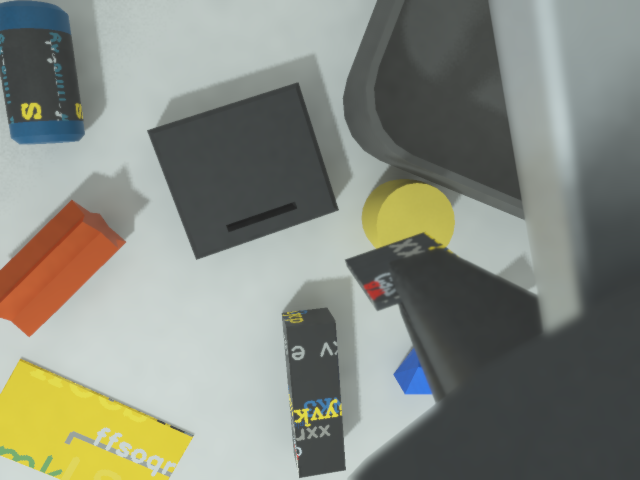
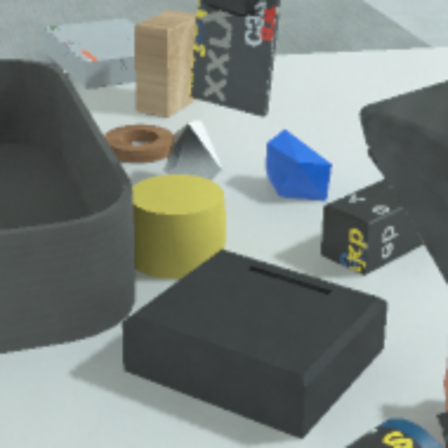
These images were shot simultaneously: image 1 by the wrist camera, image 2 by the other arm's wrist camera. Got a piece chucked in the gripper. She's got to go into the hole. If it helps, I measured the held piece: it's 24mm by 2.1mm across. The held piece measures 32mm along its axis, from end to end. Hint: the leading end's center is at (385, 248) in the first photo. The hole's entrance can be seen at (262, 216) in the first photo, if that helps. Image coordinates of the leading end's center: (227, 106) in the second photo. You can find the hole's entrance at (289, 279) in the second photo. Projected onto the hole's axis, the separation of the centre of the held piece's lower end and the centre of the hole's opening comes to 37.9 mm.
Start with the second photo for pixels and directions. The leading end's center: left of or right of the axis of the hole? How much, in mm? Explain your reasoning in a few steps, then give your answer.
Leading end at (227, 106), hole at (289, 279)
Gap along the axis ≈ 37.9 mm
Pushed straight in, it lands at (226, 231)
Its miss has a component of 64.2 px left
Scale that way ≈ 3.63 px/mm
Offset = 64.2 / 3.63 = 17.7 mm
=> Left, 17.7 mm
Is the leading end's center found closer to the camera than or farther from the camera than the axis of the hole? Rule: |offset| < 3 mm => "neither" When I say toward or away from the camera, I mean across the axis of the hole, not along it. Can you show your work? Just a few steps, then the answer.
Leading end at (227, 106), hole at (289, 279)
Gap along the axis ≈ 37.9 mm
Pushed straight in, it lands at (226, 231)
Its miss has a component of 47.0 px farther from the camera
Scale that way ≈ 1.72 px/mm
Offset = 47.0 / 1.72 = 27.3 mm
=> Farther
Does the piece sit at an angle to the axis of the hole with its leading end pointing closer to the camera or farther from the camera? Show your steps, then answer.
Leading end at (227, 106)
20 mm back along its center line: (235, 34)
If it were straight, that would be at (228, 35)
The difference has a component of 1.8 px farther from the camera
At about 1.1 px/mm, that's 1.8 / 1.1 = 1.6 mm
Its tail end leans asin(1.6 / 20) = 5° that way, so its leading end points closer to the camera
=> Closer
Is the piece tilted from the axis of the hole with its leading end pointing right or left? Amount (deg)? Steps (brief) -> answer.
Leading end at (227, 106)
20 mm back along its center line: (235, 34)
If it were straight, that would be at (228, 35)
The difference has a component of 6.3 px right
At about 3.77 px/mm, that's 6.3 / 3.77 = 1.7 mm
Its tail end leans asin(1.7 / 20) = 5° that way, so its leading end points left
=> Left, 5°
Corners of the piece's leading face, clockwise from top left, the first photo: (344, 259), (424, 231), (426, 238), (346, 266)
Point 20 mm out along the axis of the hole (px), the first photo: (266, 224)
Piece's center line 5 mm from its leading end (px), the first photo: (391, 254)
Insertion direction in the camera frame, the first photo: [-0.17, -0.15, 0.97]
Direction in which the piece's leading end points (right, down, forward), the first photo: [-0.17, -0.27, 0.95]
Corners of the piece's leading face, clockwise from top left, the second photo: (188, 97), (193, 96), (267, 116), (263, 117)
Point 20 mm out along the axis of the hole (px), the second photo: (291, 211)
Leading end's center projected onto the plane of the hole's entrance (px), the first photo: (355, 229)
